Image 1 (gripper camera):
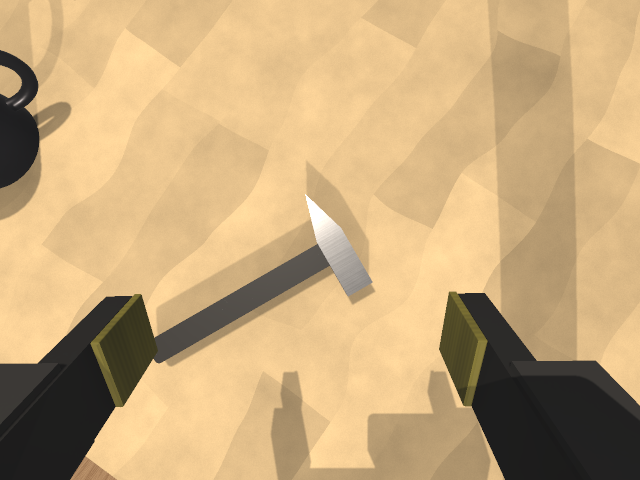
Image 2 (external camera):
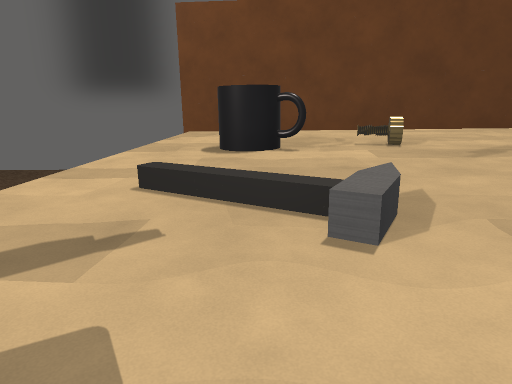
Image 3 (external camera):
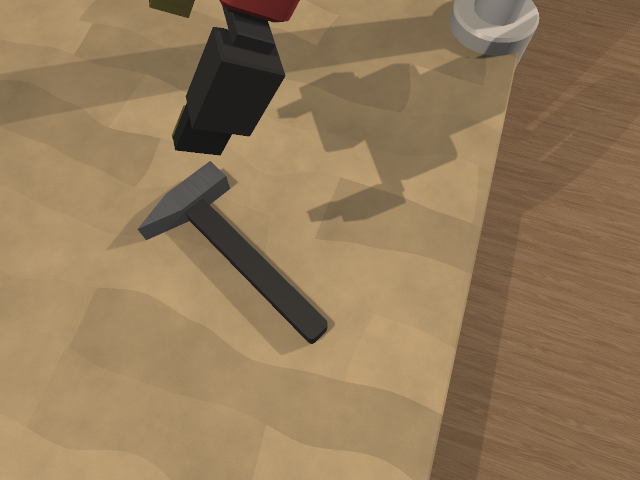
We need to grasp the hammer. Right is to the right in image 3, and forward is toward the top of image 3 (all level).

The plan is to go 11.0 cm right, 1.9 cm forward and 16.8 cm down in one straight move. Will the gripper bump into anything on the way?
Yes
